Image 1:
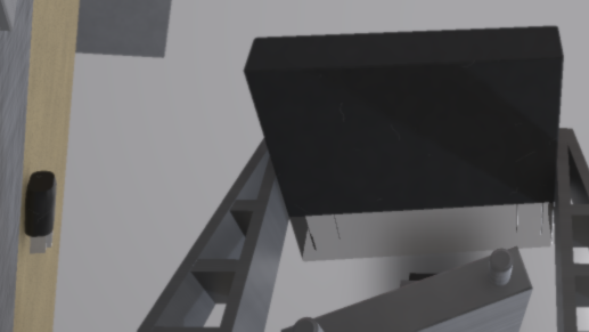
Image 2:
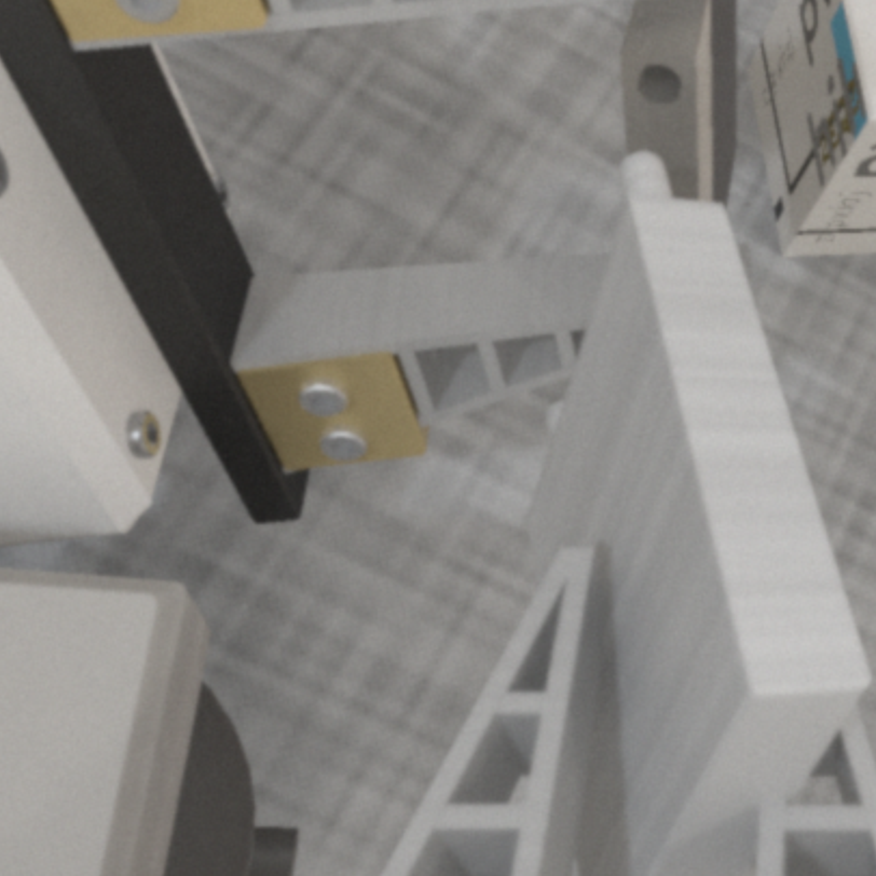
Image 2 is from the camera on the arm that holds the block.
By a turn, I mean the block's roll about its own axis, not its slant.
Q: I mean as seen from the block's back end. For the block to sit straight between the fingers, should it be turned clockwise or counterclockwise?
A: Counterclockwise
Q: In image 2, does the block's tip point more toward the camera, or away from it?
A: Away
